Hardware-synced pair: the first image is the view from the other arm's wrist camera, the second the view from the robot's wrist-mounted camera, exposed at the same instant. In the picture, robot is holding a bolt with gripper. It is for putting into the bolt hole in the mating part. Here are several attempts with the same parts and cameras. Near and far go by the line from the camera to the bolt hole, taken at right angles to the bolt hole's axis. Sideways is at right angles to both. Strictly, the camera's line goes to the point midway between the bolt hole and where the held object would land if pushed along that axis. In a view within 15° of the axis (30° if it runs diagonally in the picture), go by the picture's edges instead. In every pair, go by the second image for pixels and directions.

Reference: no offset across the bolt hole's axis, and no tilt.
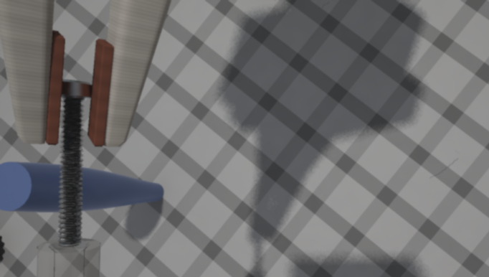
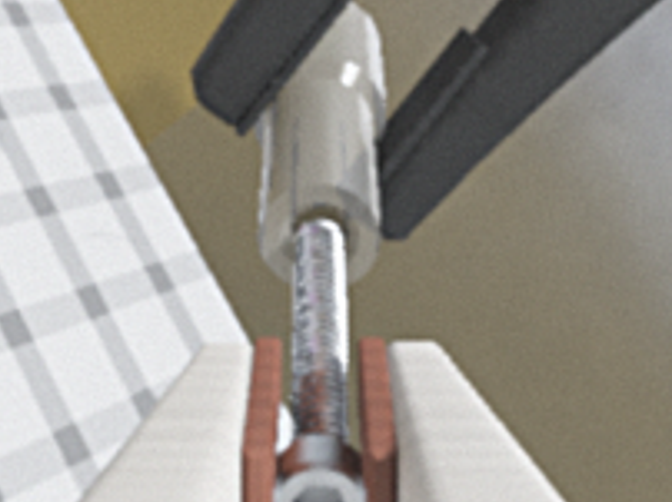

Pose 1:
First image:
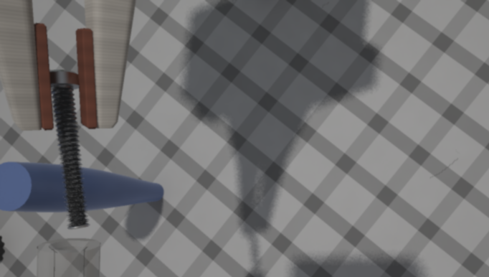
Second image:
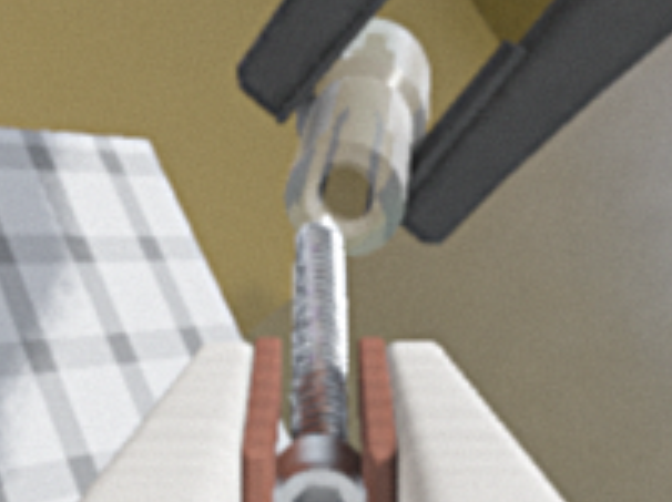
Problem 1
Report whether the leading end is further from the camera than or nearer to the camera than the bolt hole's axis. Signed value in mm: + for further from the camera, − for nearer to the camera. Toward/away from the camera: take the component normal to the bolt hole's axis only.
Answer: 3
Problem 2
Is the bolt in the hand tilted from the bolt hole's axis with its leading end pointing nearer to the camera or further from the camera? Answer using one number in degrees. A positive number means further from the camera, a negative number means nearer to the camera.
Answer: -8
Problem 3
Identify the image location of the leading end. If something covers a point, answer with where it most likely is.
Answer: (319, 239)
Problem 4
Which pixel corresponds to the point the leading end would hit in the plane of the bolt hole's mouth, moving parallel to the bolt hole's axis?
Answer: (322, 227)

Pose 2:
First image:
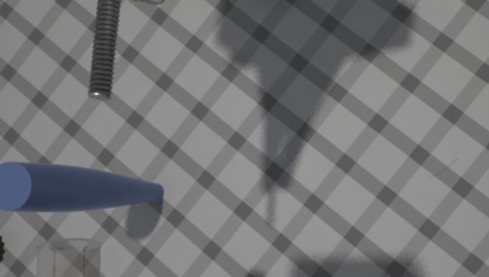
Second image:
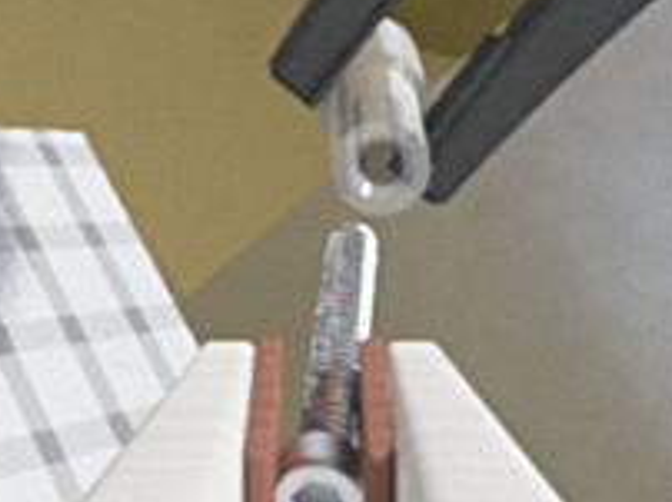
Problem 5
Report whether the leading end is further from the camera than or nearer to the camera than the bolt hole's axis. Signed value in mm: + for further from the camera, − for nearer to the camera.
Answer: -4
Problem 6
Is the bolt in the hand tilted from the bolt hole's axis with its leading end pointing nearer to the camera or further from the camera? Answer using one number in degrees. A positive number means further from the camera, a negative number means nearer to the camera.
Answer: -8
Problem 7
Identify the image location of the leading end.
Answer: (353, 243)
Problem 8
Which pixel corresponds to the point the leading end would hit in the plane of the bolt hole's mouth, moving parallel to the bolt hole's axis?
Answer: (347, 134)

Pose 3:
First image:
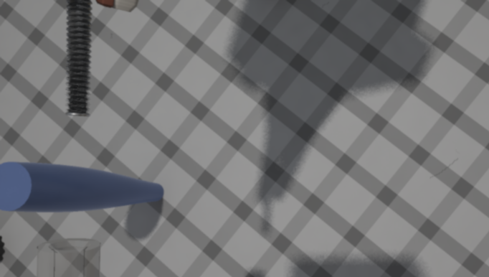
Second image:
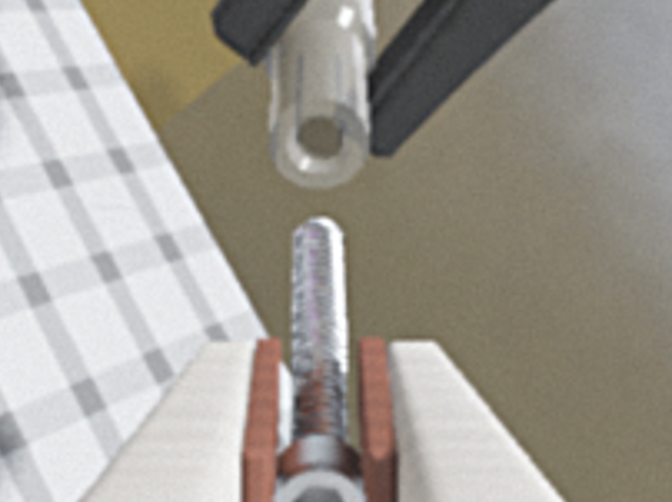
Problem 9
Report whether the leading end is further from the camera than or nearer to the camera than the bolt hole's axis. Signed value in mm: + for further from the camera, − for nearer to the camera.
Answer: -4
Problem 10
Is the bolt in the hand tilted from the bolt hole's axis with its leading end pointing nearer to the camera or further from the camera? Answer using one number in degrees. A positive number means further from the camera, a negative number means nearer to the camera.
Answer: -1
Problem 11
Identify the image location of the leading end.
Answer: (317, 237)
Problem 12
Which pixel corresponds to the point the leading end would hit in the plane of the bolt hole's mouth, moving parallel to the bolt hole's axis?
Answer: (318, 107)

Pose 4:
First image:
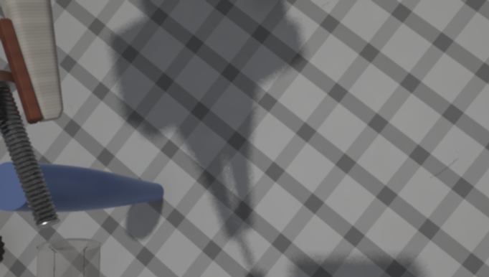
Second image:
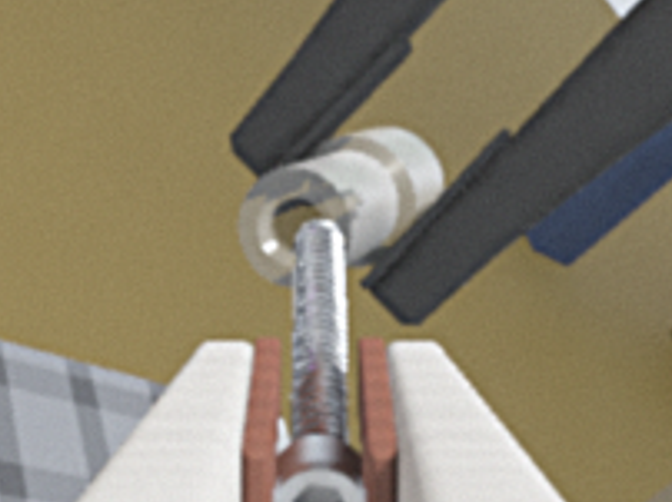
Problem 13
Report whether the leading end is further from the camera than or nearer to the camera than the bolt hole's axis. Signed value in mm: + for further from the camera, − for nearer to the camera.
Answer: -3
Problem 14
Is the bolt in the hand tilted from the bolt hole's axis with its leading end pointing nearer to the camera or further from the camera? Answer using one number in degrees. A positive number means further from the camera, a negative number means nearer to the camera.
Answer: 2
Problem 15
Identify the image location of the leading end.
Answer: (319, 239)
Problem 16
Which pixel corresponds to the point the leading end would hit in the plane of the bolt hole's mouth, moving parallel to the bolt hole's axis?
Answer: (331, 233)
